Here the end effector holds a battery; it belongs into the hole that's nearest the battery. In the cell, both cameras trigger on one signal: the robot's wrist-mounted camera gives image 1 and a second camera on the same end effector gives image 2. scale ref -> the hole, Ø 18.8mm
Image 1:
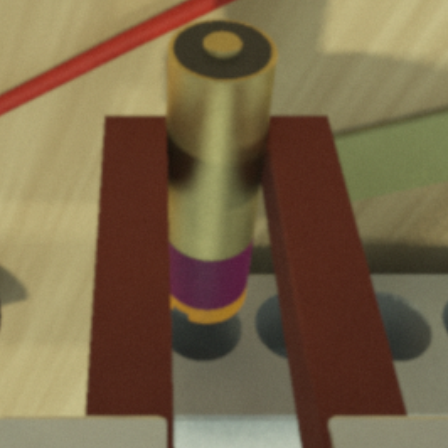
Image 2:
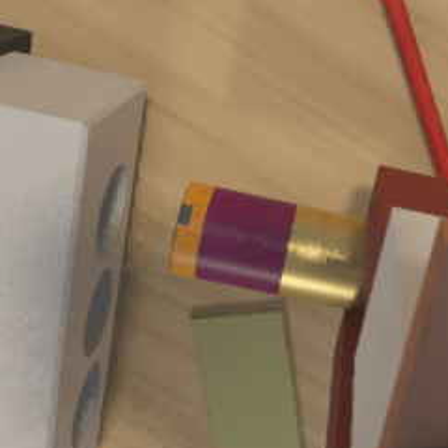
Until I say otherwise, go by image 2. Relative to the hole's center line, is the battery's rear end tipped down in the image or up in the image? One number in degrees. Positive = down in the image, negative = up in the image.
0
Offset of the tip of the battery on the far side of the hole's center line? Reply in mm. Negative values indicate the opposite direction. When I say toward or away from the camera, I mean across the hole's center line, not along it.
0.1
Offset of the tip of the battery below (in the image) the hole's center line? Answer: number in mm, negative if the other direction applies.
0.0
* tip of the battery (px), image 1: [204, 289]
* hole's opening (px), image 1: [201, 325]
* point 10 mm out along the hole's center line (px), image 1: [203, 299]
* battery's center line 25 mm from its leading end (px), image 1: [210, 211]
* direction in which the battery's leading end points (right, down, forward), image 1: [0.00, 0.76, 0.65]
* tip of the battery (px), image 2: [182, 227]
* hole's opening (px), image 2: [111, 212]
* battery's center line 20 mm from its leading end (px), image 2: [283, 248]
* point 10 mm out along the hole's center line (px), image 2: [163, 223]
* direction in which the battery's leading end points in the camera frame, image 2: [-0.97, -0.21, -0.07]
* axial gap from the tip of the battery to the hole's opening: 13.6 mm
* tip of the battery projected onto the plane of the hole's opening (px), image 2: [112, 212]
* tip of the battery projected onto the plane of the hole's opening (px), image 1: [201, 325]
